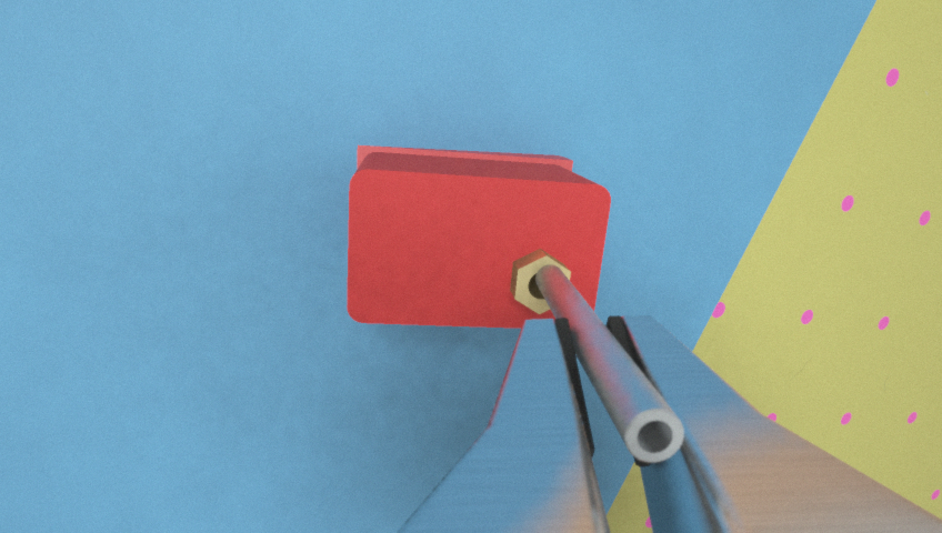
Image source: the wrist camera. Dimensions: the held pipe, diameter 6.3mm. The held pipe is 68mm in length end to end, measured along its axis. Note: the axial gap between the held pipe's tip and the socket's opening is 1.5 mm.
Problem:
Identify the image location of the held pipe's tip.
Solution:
(549, 278)
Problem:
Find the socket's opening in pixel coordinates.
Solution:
(542, 285)
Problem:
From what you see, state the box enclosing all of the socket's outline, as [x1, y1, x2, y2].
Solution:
[528, 271, 557, 299]
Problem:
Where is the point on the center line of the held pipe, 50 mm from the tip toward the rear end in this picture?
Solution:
(609, 368)
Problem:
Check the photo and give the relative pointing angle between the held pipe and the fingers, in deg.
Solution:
33°
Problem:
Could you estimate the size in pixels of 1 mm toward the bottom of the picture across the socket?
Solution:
4.2
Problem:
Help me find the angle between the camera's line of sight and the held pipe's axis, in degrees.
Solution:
17°
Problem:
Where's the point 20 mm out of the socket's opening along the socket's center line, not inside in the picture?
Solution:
(566, 318)
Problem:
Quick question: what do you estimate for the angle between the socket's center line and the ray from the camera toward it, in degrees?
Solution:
23°
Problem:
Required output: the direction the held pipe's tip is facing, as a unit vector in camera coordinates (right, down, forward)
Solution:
[-0.03, -0.23, 0.97]
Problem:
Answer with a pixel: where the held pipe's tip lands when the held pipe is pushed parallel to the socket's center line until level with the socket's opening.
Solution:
(548, 276)
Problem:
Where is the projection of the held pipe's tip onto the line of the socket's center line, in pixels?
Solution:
(544, 287)
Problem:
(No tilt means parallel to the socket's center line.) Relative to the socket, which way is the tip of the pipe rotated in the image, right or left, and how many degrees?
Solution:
Right, 5 degrees
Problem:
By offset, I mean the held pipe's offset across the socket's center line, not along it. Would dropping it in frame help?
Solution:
Yes
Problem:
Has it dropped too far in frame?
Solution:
No
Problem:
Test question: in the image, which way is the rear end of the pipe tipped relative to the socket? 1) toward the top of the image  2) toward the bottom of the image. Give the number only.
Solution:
1
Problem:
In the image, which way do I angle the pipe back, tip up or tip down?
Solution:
Tip up
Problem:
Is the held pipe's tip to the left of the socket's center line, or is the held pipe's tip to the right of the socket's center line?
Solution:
right
